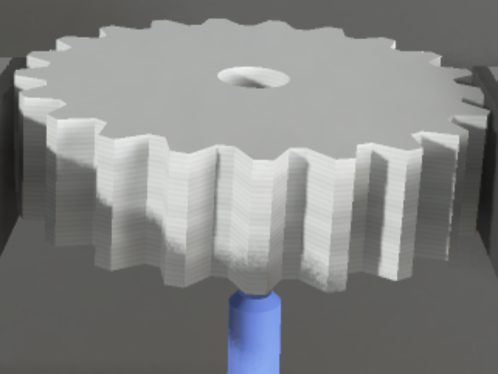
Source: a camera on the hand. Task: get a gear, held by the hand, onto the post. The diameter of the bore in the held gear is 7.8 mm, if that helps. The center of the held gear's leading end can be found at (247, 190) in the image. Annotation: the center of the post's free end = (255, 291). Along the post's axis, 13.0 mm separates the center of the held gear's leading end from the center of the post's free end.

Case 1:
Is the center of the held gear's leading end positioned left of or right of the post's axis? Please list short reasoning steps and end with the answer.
Leading end at (247, 190), post at (255, 291)
Gap along the axis ≈ 13.0 mm
Pushed straight on, it lands at (245, 297)
Its miss has a component of 9.6 px left
Scale that way ≈ 8.81 px/mm
Offset = 9.6 / 8.81 = 1.1 mm
Final answer: left
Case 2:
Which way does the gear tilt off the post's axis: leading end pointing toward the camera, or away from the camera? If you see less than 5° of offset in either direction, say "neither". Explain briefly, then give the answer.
If it were straight, the gear would be seen about 68° from end-on
It's seen about 68° from end-on
Its tail end leans 68 - 68 = 0°
Final answer: neither
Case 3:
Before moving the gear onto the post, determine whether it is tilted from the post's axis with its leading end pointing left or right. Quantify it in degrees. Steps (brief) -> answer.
Leading end at (247, 190)
10 mm back along its center line: (252, 104)
If it were straight, that would be at (248, 104)
The difference has a component of 3.2 px right
At about 9.21 px/mm, that's 3.2 / 9.21 = 0.3 mm
Its tail end leans asin(0.3 / 10) = 2° that way, so its leading end points left
Final answer: left, 2°
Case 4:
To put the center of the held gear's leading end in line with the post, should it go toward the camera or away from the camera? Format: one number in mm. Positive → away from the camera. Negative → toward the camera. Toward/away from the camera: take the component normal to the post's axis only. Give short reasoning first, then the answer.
Leading end at (247, 190), post at (255, 291)
Gap along the axis ≈ 13.0 mm
Pushed straight on, it lands at (245, 297)
Its miss has a component of 6.2 px toward the camera
Scale that way ≈ 4.01 px/mm
Offset = 6.2 / 4.01 = 1.5 mm
Final answer: 1.5
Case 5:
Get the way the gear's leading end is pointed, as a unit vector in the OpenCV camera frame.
[-0.05, 0.97, 0.24]
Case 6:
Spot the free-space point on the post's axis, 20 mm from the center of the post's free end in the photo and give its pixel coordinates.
(258, 125)
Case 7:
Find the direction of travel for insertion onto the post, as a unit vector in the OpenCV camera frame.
[-0.02, 0.97, 0.25]
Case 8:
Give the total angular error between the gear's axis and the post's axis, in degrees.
2°
